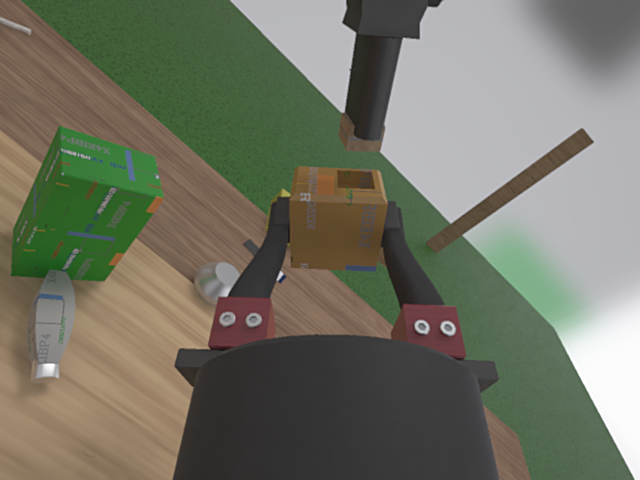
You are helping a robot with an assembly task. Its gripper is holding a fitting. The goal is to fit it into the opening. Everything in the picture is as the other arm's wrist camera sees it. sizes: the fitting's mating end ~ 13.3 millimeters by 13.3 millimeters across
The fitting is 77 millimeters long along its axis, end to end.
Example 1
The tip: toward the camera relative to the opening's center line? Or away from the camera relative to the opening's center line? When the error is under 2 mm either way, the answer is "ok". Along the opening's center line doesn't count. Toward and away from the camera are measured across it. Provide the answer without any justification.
Away

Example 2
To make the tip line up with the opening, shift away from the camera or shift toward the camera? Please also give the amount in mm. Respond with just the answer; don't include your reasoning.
Toward, 3 mm

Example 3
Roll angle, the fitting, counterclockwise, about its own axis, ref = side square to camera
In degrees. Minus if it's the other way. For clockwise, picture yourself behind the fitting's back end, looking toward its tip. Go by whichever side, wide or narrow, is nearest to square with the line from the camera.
19.5

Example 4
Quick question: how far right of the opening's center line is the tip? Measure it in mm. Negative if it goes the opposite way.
0

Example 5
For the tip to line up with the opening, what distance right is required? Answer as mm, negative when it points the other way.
0

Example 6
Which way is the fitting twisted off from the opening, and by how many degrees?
Counterclockwise, 11.9°

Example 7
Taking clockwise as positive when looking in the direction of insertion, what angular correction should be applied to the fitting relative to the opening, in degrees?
11.9°
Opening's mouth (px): [355, 179]
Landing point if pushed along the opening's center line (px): [355, 175]
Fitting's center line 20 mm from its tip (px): [368, 90]
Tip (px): [358, 144]
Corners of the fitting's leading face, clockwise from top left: [339, 137], [369, 138], [379, 151], [346, 151]
